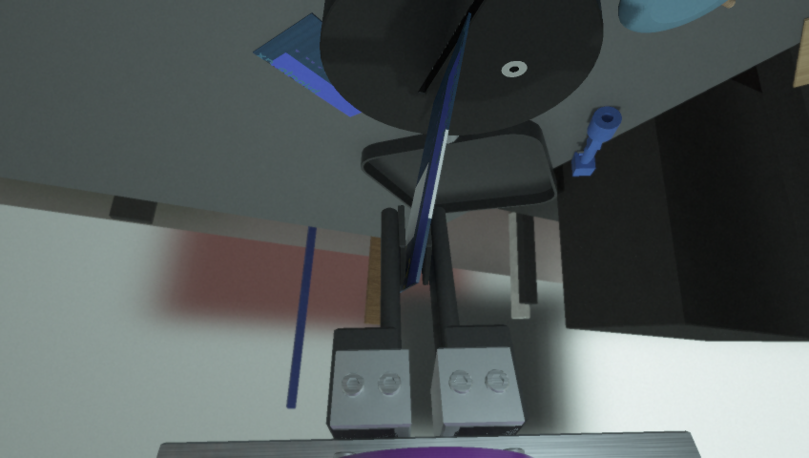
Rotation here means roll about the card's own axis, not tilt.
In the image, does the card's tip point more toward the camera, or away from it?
Away
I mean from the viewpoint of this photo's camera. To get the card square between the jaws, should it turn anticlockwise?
Yes
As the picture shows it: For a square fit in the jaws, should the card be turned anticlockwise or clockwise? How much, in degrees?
Anticlockwise, 7°
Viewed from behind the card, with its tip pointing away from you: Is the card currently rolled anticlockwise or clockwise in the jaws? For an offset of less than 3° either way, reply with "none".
Clockwise
